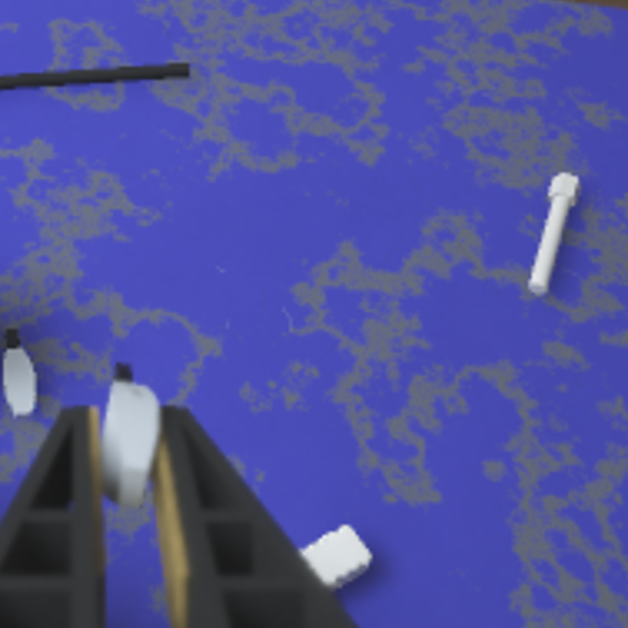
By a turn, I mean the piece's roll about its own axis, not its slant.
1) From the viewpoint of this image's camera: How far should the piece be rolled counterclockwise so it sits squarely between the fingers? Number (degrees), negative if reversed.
10
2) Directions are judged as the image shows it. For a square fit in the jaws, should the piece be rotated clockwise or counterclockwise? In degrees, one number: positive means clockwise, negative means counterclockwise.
-10
